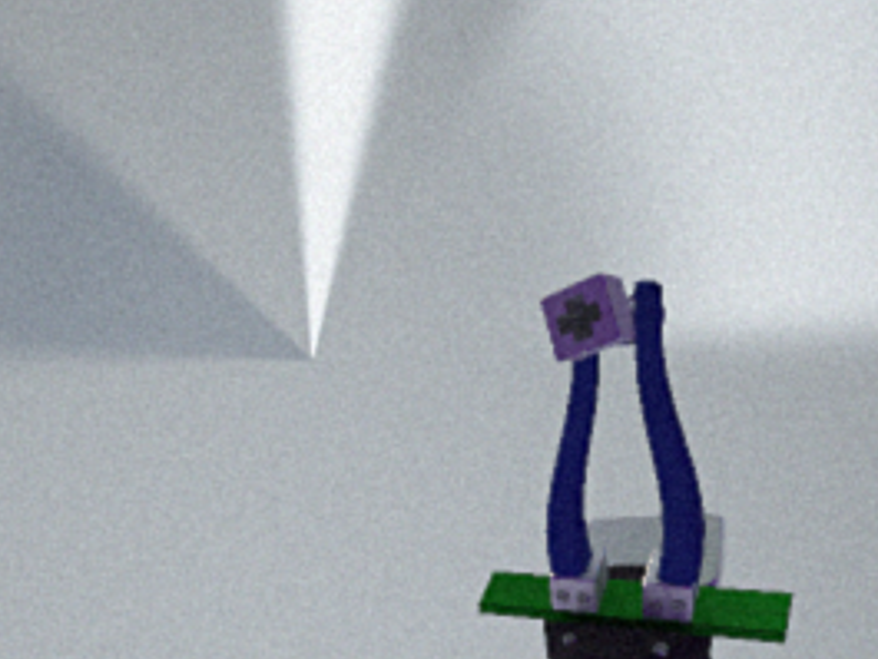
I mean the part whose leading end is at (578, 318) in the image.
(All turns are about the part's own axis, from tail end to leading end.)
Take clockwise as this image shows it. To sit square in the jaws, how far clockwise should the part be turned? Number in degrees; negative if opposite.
18
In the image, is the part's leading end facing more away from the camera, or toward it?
toward
